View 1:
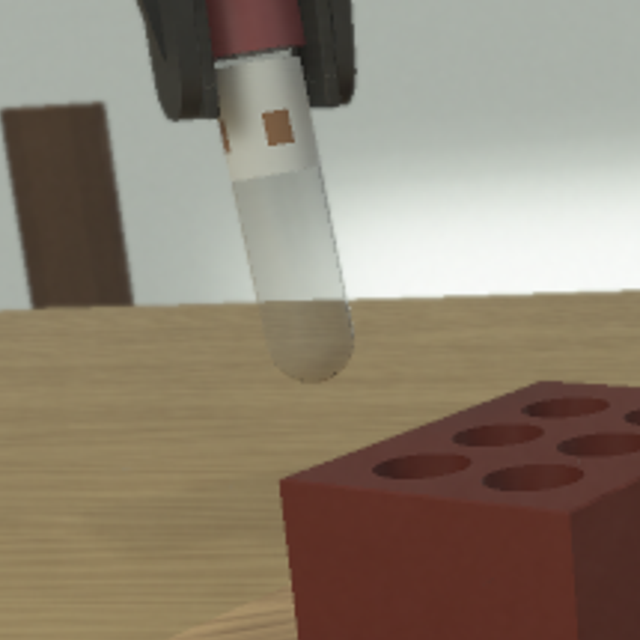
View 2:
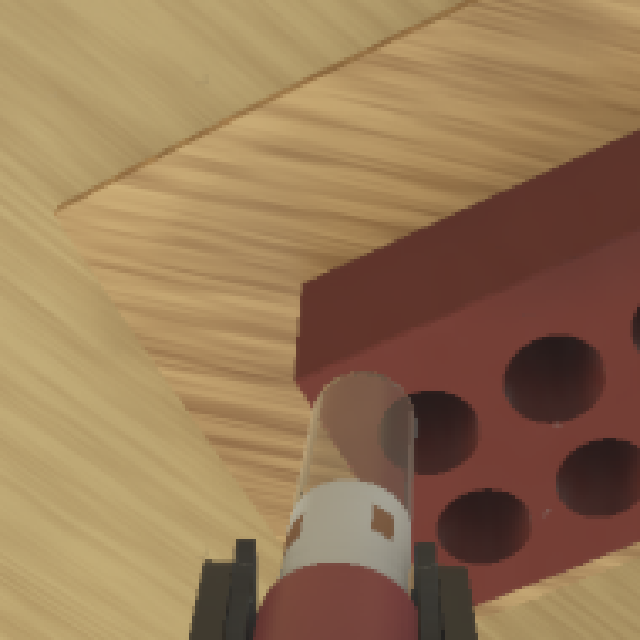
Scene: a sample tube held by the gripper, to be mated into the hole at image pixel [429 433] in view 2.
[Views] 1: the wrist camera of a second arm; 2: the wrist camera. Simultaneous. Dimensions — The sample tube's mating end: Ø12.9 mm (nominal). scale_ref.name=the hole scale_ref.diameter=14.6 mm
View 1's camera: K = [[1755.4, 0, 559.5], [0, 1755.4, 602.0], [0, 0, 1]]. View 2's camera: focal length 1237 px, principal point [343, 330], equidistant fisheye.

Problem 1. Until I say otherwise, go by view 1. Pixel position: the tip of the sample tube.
[319, 381]

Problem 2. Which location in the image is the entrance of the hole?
[422, 466]

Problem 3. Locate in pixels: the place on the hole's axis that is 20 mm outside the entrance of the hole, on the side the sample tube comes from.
[409, 329]

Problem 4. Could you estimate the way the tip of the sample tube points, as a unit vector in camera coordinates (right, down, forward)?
[0.17, 0.95, 0.27]

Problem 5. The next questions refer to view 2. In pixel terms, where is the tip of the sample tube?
[365, 399]

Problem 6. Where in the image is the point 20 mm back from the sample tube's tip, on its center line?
[356, 481]

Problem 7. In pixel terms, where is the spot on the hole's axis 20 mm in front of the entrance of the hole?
[437, 521]

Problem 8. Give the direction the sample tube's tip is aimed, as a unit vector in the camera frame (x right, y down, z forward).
[0.07, -0.41, 0.91]

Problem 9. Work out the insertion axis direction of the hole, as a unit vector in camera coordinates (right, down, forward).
[0.01, -0.50, 0.87]

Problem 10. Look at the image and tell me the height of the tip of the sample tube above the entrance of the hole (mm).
12.0 mm

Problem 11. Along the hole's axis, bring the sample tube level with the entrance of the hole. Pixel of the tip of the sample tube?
[365, 351]

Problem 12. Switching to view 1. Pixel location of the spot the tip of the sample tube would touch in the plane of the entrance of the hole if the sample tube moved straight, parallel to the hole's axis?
[328, 460]

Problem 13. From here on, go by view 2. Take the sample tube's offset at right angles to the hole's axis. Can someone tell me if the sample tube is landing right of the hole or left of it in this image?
It's landing left of it.

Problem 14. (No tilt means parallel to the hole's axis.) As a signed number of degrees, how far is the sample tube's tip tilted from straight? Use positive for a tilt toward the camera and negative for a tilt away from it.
-5°

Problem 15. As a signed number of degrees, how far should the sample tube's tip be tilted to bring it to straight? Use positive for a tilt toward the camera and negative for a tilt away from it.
+5°

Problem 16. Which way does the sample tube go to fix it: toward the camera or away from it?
Away from the camera, 14.1 mm.

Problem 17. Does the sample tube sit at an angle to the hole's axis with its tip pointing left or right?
right

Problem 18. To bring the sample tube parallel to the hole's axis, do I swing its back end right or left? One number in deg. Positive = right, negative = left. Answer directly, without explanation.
+3
